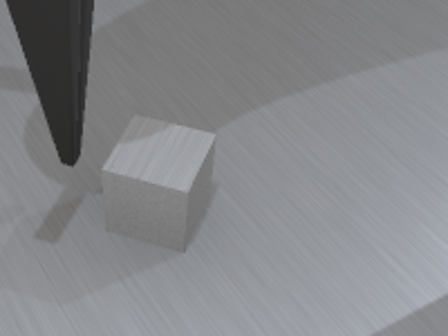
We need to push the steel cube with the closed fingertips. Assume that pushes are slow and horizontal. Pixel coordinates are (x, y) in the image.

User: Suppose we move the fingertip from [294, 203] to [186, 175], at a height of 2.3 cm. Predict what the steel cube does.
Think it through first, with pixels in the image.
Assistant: In the image, it goes mostly left.
The center of mass is at [159, 183]. Projected to the push's height, it's at [159, 169].
The push's line passes through the center of mass.
Pushing left, through the center of mass, slides it with almost no turn.
Answer: It slides along with almost no turn.
